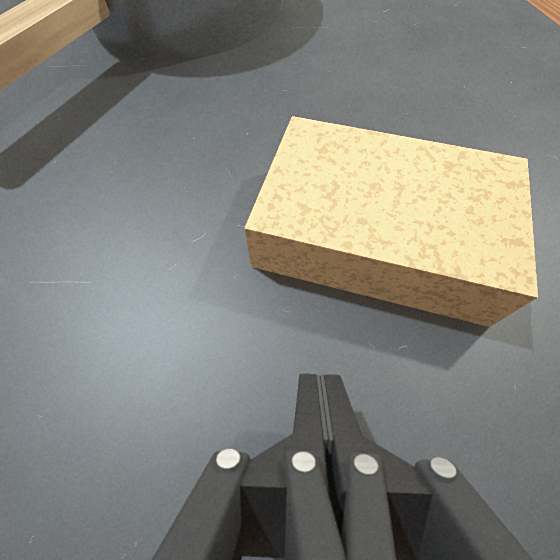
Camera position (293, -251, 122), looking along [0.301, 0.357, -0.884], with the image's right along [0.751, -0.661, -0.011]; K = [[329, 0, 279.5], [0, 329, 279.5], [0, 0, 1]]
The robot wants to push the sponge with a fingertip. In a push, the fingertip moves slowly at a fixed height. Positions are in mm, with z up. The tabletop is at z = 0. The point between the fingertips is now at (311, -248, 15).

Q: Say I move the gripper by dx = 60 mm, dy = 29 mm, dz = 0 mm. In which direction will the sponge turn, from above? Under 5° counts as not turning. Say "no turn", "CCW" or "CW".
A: no turn

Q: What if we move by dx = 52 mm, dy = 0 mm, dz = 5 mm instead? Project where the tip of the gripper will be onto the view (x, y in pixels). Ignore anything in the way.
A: (427, 294)

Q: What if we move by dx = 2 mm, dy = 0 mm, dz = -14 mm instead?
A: (318, 404)

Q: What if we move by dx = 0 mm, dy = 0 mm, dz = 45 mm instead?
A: (339, 369)
